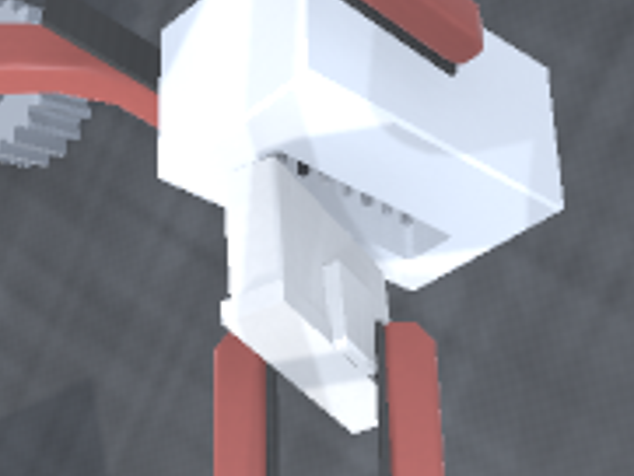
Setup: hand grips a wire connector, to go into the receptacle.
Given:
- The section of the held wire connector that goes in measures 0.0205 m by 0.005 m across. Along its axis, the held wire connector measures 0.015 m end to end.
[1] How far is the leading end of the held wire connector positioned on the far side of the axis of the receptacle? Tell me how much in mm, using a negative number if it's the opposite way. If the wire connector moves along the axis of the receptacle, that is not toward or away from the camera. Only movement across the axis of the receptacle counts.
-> -0.3
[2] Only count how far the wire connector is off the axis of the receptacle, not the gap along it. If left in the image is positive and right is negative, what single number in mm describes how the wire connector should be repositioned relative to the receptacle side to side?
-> -3.5 mm
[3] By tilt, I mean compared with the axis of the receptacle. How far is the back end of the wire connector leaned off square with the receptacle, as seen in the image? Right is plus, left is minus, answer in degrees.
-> 3°
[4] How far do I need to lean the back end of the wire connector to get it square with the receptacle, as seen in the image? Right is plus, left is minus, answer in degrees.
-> -3°
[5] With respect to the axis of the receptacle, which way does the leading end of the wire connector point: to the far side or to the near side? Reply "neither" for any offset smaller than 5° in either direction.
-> neither
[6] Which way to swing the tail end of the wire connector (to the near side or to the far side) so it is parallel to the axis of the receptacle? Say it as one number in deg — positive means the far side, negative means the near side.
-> 4
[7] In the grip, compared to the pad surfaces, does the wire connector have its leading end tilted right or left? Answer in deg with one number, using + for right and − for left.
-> -3
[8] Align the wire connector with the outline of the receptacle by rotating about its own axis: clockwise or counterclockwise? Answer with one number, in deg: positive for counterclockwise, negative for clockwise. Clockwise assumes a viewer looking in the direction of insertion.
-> 20
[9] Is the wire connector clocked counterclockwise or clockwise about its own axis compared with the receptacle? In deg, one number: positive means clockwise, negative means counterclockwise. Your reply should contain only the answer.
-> 20
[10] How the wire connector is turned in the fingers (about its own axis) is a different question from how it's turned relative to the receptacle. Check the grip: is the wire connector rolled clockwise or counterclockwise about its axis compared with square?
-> Counterclockwise
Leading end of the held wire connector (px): (307, 225)
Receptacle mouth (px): (347, 208)
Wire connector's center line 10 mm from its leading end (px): (316, 321)
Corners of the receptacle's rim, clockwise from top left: (232, 178), (275, 149), (453, 236), (410, 261)
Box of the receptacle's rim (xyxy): [232, 149, 453, 261]
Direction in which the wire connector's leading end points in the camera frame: [-0.11, -0.85, 0.52]
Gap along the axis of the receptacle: 1.7 mm
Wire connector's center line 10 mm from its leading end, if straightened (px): (310, 326)
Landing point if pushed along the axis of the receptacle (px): (307, 208)
